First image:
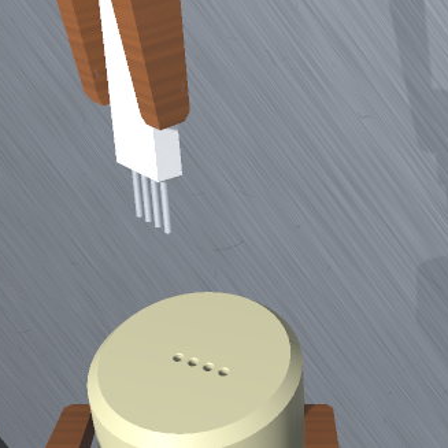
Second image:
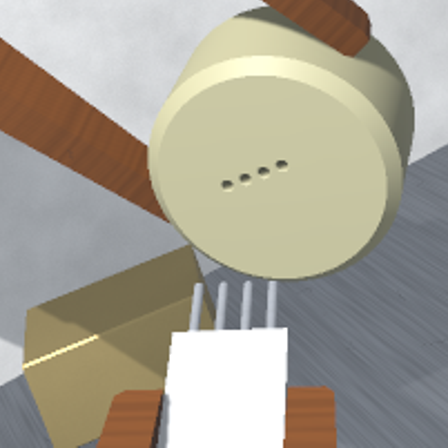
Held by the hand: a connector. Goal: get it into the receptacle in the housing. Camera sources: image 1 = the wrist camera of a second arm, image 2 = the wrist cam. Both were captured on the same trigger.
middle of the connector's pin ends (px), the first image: (154, 223)
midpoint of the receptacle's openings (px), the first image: (200, 364)
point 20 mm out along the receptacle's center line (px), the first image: (187, 252)
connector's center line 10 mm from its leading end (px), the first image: (146, 152)
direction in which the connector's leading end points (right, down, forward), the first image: [0.05, 0.97, 0.24]
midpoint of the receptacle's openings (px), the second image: (254, 176)
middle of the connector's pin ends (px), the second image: (236, 285)
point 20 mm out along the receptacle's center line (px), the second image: (214, 278)
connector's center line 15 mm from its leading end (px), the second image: (226, 401)
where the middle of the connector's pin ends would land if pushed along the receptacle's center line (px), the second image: (282, 159)
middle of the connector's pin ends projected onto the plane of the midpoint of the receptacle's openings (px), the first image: (172, 360)

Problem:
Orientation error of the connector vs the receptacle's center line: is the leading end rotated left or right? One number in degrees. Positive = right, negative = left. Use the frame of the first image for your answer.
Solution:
-2

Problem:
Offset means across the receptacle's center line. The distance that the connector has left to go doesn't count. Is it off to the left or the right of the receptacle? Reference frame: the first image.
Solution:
left

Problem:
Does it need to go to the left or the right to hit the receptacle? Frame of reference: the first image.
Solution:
right

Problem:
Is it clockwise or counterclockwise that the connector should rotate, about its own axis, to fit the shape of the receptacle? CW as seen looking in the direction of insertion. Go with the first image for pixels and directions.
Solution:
counterclockwise

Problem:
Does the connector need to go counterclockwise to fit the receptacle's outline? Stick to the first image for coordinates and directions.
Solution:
Yes

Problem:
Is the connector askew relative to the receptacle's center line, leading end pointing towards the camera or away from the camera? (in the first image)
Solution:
towards

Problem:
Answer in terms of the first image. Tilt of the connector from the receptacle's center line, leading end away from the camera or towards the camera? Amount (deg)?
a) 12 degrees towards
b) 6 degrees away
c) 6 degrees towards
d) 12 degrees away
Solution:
a

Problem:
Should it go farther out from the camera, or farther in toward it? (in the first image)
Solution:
Farther in toward the camera, 1.9 mm.

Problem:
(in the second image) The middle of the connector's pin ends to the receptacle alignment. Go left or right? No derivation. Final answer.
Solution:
left

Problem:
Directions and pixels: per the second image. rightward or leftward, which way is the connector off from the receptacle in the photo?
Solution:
rightward

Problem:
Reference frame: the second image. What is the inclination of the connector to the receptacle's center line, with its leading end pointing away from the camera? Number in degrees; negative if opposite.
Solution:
-3

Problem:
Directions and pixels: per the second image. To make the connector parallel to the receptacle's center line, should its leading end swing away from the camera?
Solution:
yes
